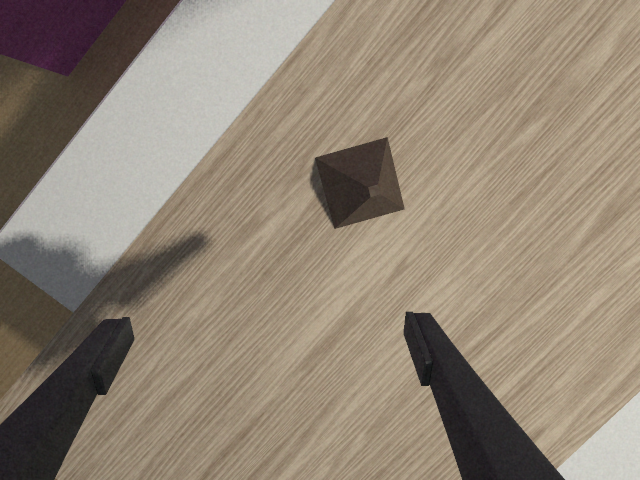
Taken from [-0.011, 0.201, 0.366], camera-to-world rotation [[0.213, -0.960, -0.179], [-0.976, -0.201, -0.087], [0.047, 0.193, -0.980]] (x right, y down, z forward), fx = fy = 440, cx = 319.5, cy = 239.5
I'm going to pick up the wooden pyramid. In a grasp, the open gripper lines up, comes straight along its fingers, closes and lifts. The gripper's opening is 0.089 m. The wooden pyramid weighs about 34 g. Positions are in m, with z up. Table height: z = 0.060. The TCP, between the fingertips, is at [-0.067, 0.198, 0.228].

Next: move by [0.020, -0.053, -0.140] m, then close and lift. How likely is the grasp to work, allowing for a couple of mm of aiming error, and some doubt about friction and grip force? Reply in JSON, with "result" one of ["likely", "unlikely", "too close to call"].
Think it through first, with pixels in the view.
Open fingertips: [302, 229] and [440, 228]
Their height above the table: 0.029 m
Way in: clear.
Between the pads: nothing. They close 0.007 m to the side of it.
Answer: {"result": "unlikely"}

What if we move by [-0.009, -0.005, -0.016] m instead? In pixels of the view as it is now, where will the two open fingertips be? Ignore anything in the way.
[158, 335] and [400, 330]

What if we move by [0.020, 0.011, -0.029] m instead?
[137, 244] and [370, 241]

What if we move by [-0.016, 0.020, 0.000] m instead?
[63, 361] and [335, 355]

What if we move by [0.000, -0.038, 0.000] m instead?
[248, 348] and [510, 342]

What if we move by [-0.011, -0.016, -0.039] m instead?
[201, 323] and [410, 318]

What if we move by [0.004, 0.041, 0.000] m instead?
[2, 293] and [285, 288]
